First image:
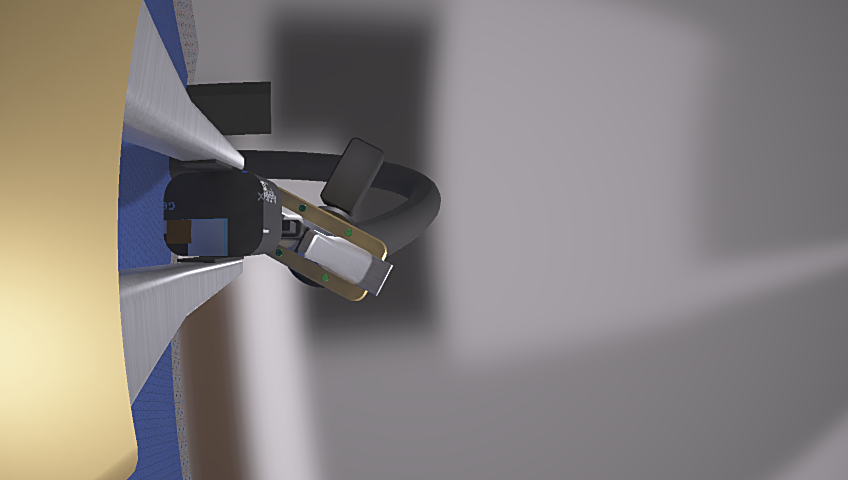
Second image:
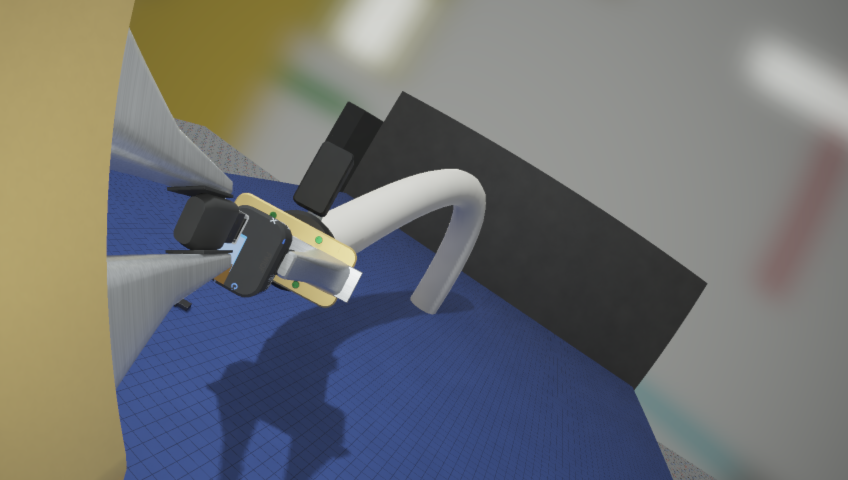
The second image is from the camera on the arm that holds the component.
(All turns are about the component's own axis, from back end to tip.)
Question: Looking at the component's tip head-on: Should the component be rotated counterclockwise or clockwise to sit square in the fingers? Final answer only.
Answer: Clockwise

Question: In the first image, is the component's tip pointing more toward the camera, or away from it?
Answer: Toward

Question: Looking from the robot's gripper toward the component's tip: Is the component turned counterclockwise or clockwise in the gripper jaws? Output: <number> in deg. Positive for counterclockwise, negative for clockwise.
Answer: -28
